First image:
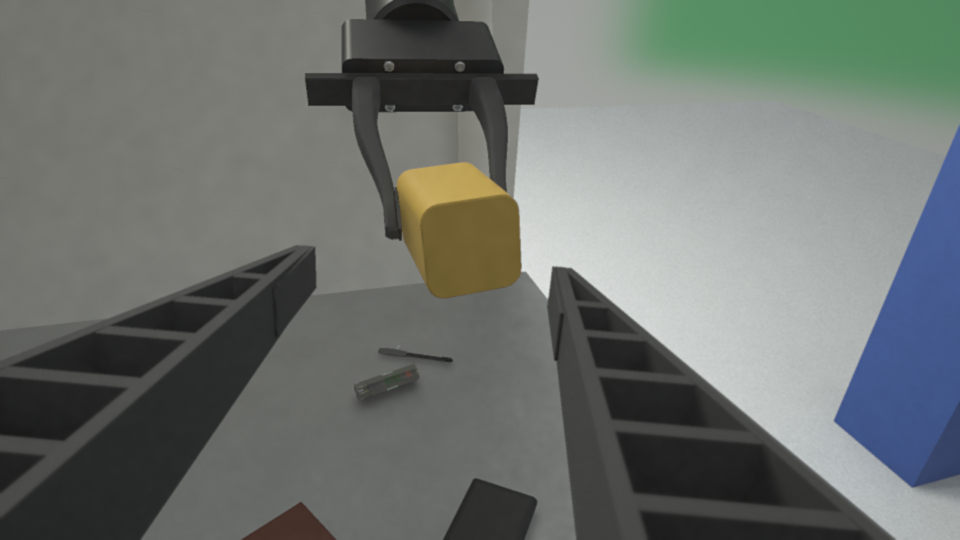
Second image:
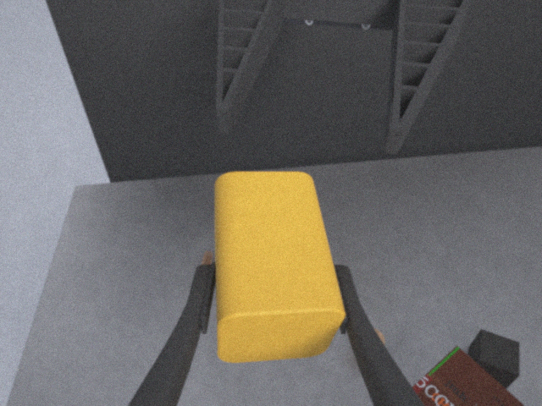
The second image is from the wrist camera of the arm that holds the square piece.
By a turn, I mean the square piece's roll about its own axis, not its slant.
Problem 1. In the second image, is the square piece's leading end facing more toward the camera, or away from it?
Away
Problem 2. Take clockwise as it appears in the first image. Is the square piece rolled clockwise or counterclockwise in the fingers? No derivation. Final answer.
Counterclockwise
